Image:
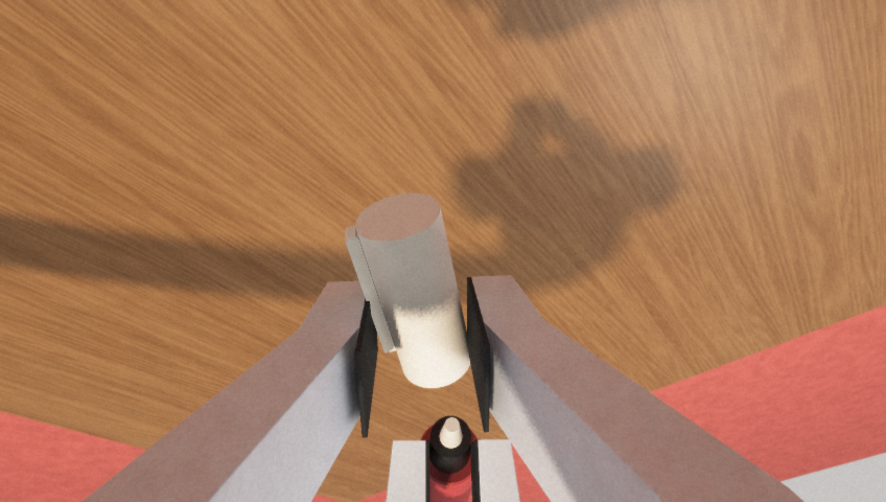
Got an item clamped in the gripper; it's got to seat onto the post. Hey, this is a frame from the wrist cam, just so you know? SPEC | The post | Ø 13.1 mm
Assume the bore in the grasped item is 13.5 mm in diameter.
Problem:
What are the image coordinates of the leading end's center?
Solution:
[436, 360]
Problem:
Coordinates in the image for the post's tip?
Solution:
[452, 424]
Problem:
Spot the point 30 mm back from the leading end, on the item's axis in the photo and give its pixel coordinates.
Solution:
[408, 254]
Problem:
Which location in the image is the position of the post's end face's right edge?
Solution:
[459, 425]
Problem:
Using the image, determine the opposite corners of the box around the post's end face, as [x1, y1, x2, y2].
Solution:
[444, 417, 459, 432]
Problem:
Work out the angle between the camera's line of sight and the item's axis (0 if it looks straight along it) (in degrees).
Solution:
43 degrees
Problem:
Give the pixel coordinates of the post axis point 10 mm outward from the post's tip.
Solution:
[453, 412]
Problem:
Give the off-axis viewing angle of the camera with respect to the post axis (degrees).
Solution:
17 degrees
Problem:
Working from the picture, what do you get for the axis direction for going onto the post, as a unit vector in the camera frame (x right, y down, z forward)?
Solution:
[0.00, 0.59, 0.81]
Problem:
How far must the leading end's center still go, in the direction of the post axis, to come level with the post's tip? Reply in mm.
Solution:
30.9 mm
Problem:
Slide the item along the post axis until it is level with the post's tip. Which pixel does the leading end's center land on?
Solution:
[436, 406]
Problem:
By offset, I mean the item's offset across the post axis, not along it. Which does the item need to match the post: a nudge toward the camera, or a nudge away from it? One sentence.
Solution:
It needs a nudge toward the camera.
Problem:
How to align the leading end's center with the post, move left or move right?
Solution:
right
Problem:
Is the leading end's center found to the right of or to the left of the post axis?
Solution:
left
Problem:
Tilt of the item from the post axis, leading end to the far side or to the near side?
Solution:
near side
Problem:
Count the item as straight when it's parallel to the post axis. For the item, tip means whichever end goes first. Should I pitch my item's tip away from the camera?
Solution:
Yes.
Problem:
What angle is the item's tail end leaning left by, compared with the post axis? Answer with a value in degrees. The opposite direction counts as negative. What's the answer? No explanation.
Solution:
12
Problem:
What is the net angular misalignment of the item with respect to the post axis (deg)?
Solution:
22 degrees
